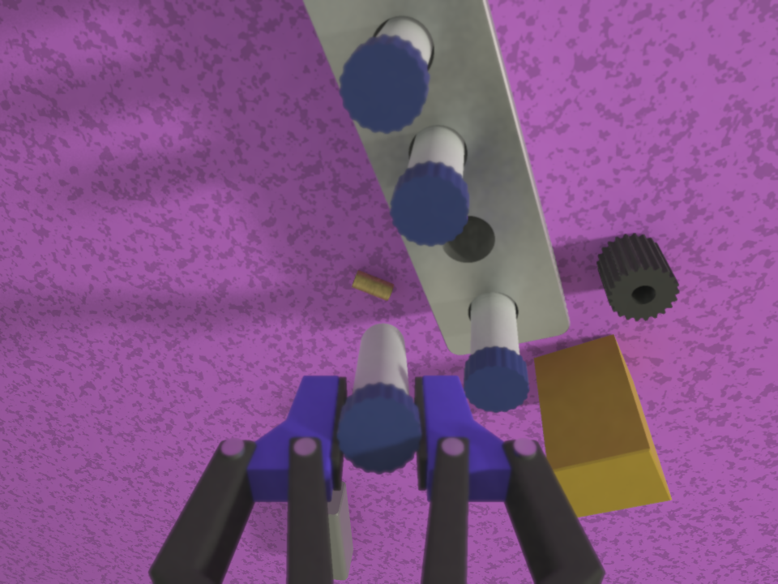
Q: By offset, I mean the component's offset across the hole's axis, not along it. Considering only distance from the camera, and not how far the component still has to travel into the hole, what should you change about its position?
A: Move it closer to the camera

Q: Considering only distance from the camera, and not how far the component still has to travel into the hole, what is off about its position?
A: It is too far from the camera

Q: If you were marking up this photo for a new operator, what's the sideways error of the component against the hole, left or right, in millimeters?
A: Left, 22.2 mm

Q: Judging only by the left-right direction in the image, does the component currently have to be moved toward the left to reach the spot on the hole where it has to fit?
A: No

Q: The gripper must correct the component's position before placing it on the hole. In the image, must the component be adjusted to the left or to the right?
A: To the right

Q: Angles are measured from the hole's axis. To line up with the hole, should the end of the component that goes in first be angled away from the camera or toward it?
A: toward

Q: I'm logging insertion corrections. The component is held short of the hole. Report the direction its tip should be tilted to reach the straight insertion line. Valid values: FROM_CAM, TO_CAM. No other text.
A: TO_CAM

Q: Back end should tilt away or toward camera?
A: away

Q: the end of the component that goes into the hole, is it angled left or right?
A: left

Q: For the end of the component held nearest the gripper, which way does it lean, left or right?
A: right

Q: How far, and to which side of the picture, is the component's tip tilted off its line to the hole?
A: 5° to the left
